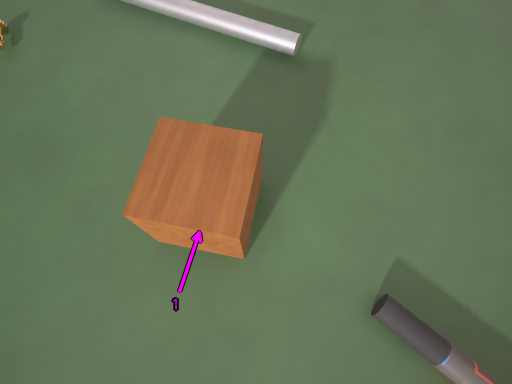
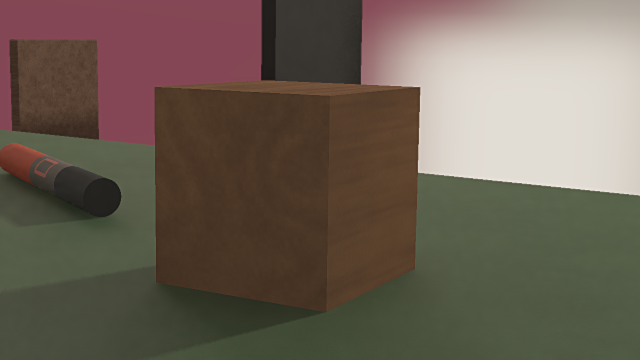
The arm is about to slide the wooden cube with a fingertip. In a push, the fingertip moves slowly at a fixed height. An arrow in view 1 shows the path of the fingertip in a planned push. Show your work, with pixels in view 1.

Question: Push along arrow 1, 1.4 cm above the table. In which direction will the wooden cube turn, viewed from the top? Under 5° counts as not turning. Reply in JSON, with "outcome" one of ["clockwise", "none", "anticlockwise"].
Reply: Center of mass: (205, 193)
Path: (179, 291) to (199, 232)
The line of the push goes through the center of mass.
That leaves almost no lever to turn it.
Answer: {"outcome": "none"}
